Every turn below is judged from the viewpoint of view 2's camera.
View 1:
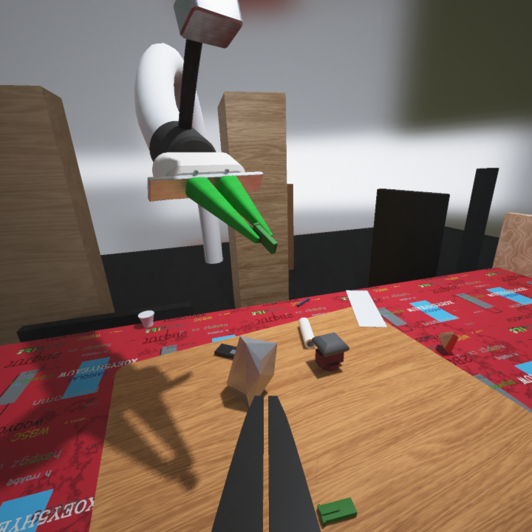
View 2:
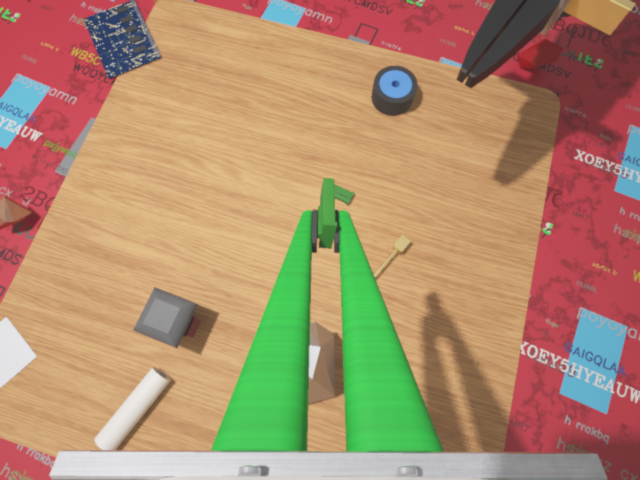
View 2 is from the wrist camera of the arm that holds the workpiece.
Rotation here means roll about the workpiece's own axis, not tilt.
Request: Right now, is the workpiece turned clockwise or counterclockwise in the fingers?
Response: clockwise
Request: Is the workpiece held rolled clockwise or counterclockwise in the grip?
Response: clockwise
